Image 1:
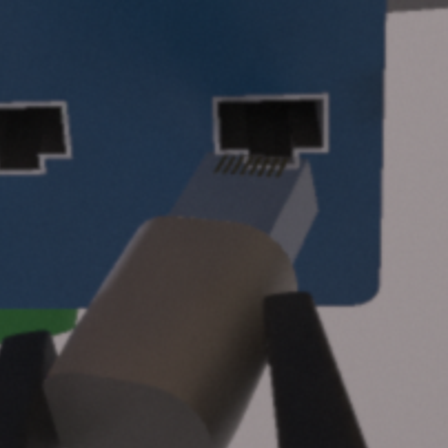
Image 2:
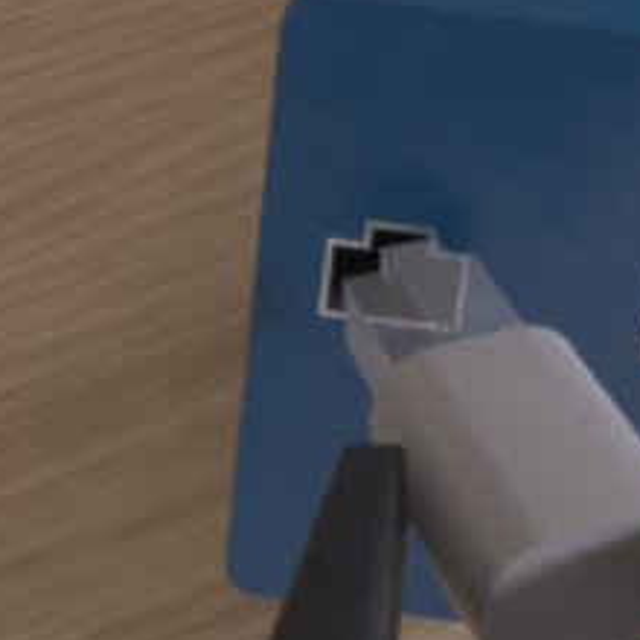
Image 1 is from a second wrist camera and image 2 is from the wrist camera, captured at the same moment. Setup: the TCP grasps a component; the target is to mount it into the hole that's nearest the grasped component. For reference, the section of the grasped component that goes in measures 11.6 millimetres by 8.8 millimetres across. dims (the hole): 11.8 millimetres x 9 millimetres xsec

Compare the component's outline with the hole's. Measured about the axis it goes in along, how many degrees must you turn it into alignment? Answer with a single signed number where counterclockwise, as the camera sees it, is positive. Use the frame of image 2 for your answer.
-9 degrees
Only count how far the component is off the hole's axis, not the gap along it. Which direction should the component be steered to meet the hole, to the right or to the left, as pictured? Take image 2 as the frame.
It should be steered to the left.
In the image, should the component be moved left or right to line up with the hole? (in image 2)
Left
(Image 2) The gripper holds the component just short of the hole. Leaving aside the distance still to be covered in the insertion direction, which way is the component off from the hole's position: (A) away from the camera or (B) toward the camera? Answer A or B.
B
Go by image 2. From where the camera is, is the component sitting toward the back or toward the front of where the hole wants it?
front
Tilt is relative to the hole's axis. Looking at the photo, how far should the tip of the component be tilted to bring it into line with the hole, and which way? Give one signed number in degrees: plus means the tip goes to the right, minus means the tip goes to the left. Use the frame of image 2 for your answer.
21°
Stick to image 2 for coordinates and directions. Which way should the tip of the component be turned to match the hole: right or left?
Right
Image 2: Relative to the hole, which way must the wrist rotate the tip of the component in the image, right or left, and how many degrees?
Right, 21 degrees
